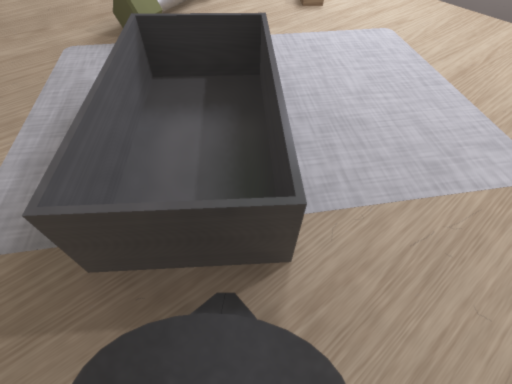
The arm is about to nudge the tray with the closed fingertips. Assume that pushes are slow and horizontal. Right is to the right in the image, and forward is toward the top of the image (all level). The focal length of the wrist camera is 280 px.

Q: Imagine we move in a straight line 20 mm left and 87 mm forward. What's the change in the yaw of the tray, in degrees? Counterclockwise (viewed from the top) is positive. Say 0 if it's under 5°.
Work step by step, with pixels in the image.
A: The push goes from (226, 308) to (203, 169).
In the image, it goes mostly up.
The center of mass is at (197, 124). Projected to the push's height, it's at (199, 130).
The push's line passes through the center of mass.
Pushing up, through the center of mass, slides it with almost no turn.
Answer: 0

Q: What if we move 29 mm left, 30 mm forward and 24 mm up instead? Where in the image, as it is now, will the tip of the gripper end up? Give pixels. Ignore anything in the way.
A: (162, 223)

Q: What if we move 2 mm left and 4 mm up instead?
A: (220, 305)

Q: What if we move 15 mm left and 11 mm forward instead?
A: (197, 284)
